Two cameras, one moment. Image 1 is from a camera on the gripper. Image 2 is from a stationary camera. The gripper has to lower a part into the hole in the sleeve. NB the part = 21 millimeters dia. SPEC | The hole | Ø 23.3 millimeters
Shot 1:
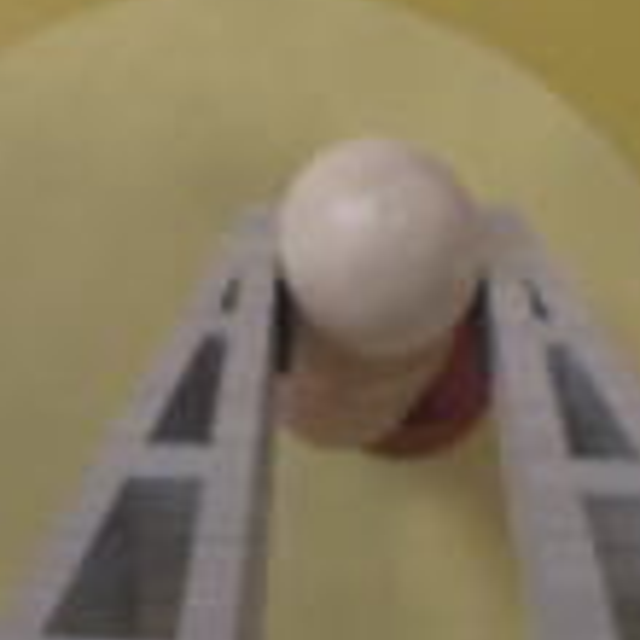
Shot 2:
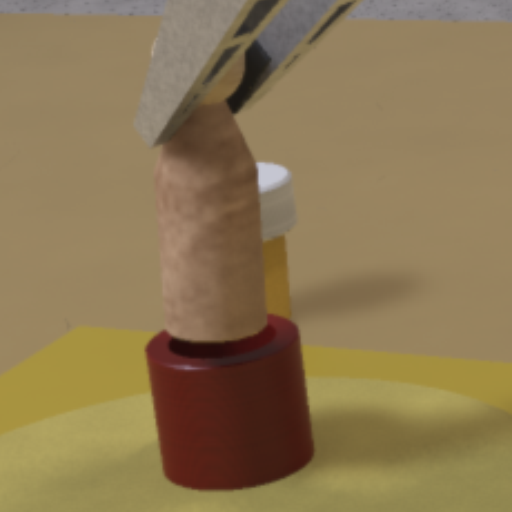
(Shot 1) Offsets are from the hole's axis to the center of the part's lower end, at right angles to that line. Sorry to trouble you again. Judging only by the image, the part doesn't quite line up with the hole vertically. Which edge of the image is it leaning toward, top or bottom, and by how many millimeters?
Bottom, 9.6 mm
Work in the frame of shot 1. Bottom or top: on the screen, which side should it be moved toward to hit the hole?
top
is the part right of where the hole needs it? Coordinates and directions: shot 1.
no
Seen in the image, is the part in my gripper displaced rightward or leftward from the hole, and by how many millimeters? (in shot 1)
Leftward, 9.7 mm
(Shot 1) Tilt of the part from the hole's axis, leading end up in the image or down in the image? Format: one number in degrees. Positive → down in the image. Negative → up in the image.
-1
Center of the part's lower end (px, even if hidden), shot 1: (333, 359)
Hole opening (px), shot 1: (400, 293)
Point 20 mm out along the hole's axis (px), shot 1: (406, 253)
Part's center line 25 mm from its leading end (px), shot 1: (350, 316)
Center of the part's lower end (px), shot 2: (216, 326)
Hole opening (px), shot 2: (222, 338)
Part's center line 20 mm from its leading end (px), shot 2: (210, 235)
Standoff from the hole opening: 7.7 mm
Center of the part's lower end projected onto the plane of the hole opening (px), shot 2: (221, 361)
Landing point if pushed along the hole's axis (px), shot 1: (333, 371)
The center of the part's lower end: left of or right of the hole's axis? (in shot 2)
Left
